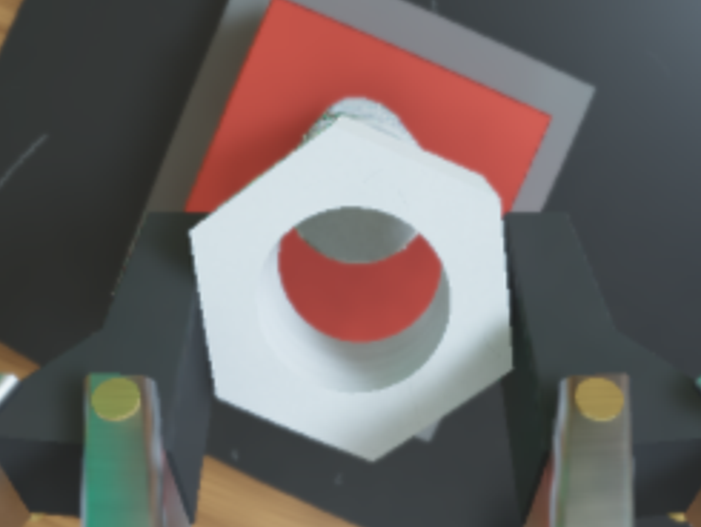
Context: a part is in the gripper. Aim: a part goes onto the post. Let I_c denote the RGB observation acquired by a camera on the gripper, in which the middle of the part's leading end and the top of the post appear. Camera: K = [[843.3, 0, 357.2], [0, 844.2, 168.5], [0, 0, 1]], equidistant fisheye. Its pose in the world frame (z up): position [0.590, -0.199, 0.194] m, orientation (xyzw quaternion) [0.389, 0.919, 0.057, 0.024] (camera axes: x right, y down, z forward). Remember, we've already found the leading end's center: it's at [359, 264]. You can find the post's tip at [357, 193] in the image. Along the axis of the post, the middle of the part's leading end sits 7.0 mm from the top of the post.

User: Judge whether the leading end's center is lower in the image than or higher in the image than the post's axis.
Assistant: lower

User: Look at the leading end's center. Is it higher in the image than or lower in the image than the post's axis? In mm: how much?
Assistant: 7.8 mm lower

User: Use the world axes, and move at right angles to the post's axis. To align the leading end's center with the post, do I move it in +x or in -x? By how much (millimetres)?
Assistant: 5.5 mm -x

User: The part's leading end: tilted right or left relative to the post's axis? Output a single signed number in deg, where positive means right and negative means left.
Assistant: 2.2

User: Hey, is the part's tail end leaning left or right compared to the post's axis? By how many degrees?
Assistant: 2.2 degrees left

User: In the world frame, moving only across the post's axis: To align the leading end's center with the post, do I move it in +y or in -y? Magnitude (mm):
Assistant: 5.6 mm -y

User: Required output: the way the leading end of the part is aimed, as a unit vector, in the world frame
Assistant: [-0.03, 0.03, -1.00]

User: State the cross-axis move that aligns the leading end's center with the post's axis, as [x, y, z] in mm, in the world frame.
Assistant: [-5.5, -5.6, 0.0]
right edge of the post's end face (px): [427, 193]
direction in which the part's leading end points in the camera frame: [0.04, -0.12, 0.99]
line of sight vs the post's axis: 8.8 degrees
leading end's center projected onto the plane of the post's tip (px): [359, 251]
